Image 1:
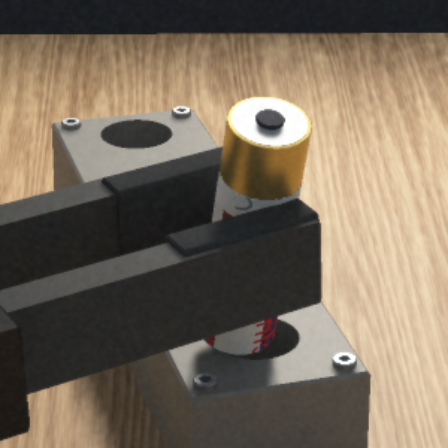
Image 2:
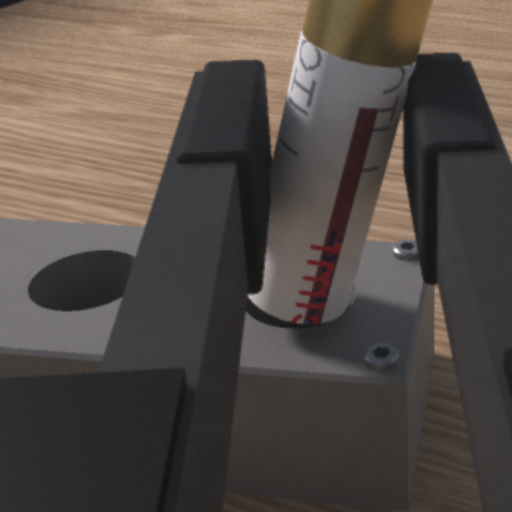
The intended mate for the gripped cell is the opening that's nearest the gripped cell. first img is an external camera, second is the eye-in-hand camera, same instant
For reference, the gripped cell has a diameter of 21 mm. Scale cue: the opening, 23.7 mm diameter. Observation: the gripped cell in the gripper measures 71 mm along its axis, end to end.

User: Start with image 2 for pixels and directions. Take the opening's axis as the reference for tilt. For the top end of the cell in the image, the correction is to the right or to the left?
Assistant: left
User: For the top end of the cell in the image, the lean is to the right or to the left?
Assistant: right
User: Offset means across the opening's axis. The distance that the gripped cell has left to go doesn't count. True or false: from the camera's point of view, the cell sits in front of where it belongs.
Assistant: True
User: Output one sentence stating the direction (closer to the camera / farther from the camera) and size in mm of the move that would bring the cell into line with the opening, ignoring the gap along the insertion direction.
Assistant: Move it 6 mm farther from the camera.
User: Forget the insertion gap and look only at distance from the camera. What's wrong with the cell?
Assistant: Too close to the camera.
